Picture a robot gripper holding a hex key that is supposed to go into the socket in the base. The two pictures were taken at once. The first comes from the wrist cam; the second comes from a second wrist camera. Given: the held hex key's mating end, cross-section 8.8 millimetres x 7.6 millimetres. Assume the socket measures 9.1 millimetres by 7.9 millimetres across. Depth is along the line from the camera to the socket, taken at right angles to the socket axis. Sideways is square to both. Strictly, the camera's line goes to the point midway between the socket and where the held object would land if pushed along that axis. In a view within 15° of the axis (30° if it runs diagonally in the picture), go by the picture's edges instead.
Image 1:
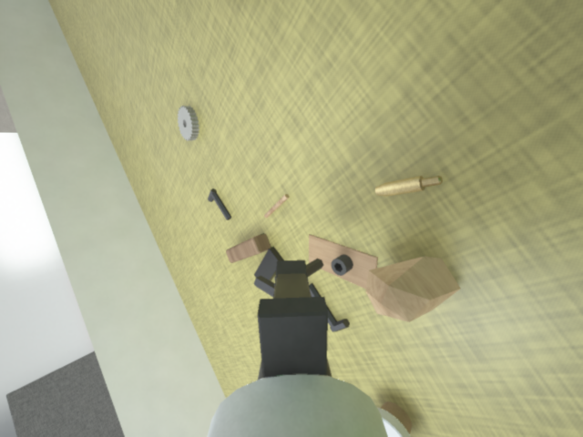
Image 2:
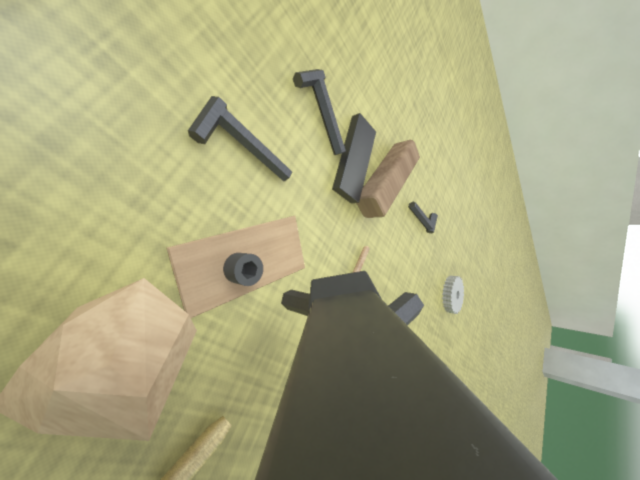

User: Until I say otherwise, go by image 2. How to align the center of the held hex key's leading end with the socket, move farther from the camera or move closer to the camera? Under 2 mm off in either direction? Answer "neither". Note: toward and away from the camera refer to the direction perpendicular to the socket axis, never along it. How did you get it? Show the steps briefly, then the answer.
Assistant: Image 2: tip at [288, 299], socket at [249, 269]
Image 1: tip at [319, 262], socket at [338, 267]
Let g be the gap along the axis, d the offset away from image 2's camera, and s the offset downward in image 2
s ≈ 9.0 mm
In image 2 it looks 18.6 mm out along the axis: 0.52 g + 0.86 d - 0.06 s = 18.6
In image 1 it looks 10.1 mm out along the axis: 0.69 g + 0.15 d - 0.71 s = 10.1
Solving: g = 21.9 mm, d = 9.0 mm
Answer: closer
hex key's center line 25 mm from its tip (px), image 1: [298, 275]
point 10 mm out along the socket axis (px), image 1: [331, 271]
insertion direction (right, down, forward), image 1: [0.70, -0.25, 0.67]
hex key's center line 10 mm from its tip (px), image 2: [303, 303]
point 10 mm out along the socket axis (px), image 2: [261, 271]
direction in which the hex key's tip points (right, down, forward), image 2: [-0.70, -0.01, 0.72]
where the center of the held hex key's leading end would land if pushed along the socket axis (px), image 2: [260, 291]
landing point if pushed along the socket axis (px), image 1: [335, 253]
